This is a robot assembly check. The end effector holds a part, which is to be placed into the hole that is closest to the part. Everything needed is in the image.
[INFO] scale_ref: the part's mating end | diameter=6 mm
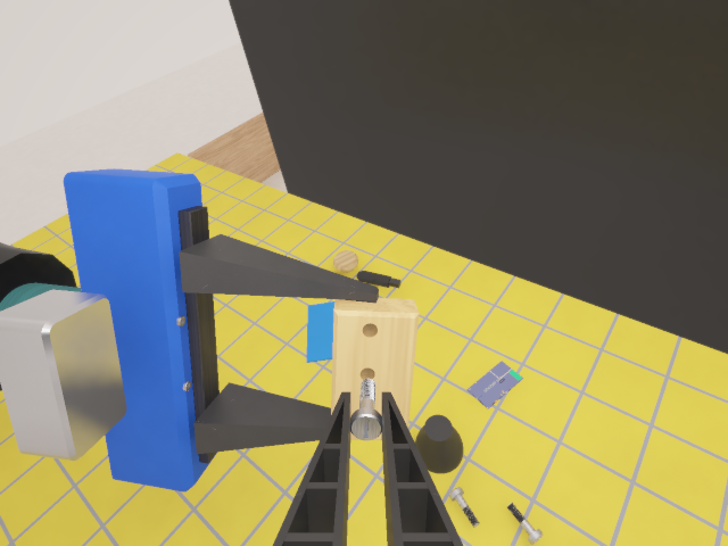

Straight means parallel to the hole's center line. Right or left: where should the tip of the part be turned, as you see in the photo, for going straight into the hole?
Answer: left
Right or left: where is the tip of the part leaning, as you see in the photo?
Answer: right
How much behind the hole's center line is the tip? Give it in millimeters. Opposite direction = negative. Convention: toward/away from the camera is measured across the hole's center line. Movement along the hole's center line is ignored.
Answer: -2.5
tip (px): (368, 384)
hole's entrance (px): (367, 374)
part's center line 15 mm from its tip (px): (367, 407)
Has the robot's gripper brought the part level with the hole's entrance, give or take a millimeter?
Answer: no
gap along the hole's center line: 11.5 mm
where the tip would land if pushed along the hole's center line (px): (367, 369)
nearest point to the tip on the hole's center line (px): (368, 389)
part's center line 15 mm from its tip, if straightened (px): (369, 406)
